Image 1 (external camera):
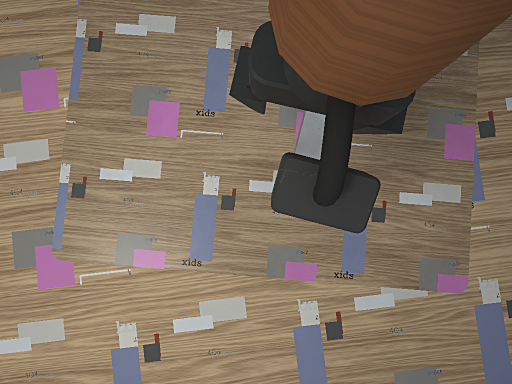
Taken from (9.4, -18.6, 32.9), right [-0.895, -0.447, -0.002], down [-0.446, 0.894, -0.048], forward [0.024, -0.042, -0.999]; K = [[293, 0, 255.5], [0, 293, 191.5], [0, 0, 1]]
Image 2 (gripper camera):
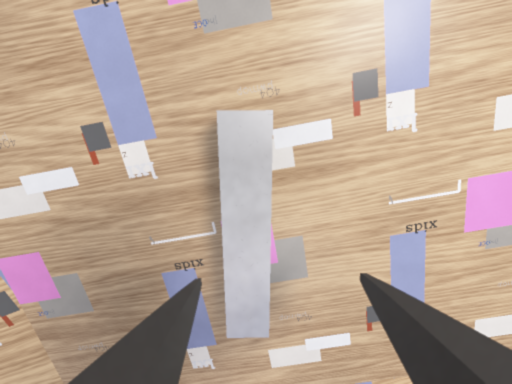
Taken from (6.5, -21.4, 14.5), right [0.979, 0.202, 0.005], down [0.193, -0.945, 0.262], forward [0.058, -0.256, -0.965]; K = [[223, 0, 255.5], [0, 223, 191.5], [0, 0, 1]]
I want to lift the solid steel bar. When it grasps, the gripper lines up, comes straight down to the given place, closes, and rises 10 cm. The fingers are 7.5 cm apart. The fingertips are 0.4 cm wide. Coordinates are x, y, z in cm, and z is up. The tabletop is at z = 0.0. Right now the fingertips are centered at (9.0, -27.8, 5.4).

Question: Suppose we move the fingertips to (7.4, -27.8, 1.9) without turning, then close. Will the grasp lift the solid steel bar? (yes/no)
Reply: yes

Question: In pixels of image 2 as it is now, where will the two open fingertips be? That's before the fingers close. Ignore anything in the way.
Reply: (187, 240) and (308, 237)

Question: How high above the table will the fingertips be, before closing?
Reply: 1.9 cm
